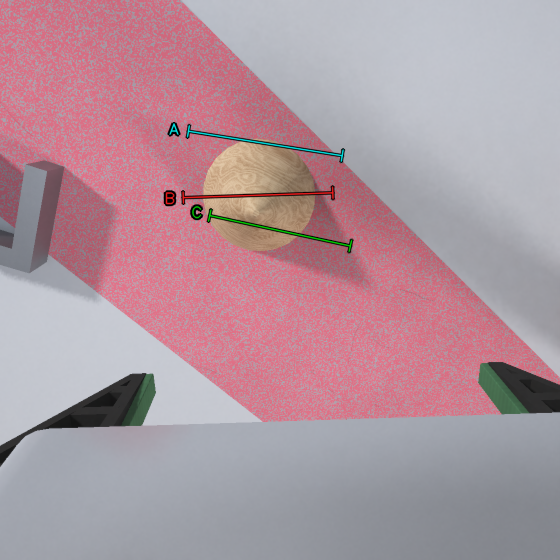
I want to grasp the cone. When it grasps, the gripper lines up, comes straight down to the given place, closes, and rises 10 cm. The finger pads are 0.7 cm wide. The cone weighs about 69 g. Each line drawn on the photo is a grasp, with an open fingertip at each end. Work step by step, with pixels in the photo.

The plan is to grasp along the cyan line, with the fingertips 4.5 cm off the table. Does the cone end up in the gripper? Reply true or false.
Open fingertips: (188, 131) and (342, 155)
Way in: clear.
Between the pads: nothing. They close 2.6 cm to the side of it.
Answer: false
